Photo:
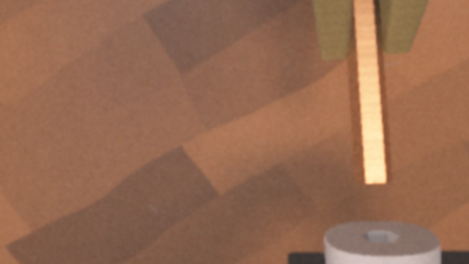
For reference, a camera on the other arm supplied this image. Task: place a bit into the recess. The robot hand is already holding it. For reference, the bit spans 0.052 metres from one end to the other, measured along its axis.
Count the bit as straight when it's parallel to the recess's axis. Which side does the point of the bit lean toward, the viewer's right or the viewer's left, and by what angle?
The viewer's right, 2°
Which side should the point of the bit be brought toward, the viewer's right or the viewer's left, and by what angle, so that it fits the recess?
The viewer's left, 2°
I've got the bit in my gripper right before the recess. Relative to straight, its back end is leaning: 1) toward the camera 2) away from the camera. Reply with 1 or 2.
2
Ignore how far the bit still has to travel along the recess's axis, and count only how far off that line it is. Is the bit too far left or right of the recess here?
left
